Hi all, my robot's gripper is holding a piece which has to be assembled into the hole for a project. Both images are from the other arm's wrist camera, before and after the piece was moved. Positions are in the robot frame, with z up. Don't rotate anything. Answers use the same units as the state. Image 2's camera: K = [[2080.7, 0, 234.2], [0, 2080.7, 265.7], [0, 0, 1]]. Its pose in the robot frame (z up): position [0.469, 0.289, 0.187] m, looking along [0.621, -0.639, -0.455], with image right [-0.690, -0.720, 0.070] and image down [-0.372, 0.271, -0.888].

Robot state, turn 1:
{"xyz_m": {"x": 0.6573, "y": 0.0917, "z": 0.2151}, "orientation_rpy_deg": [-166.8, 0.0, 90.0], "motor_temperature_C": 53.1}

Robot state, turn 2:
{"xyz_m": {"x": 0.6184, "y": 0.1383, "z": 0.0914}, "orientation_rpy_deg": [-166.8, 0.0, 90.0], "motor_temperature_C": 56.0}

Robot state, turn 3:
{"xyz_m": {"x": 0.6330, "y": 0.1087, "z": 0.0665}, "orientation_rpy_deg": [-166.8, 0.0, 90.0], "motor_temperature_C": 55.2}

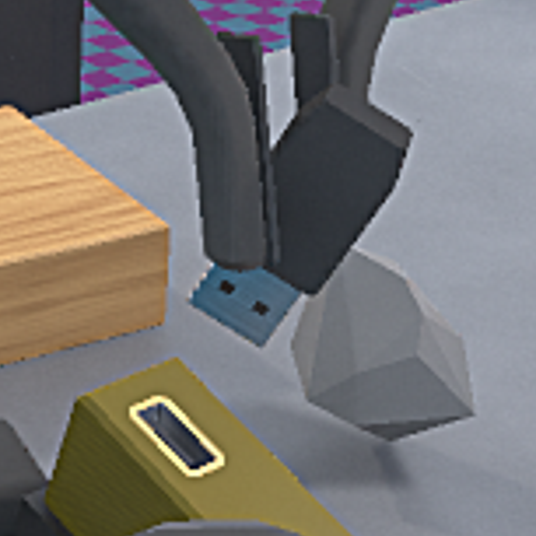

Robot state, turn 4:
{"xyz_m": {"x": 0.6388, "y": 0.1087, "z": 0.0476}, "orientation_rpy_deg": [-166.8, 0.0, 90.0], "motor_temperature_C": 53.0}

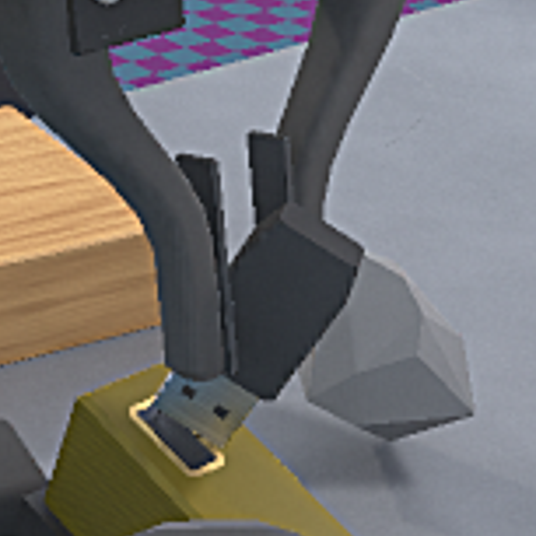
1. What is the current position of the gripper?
{"x": 0.6388, "y": 0.1087, "z": 0.0476}
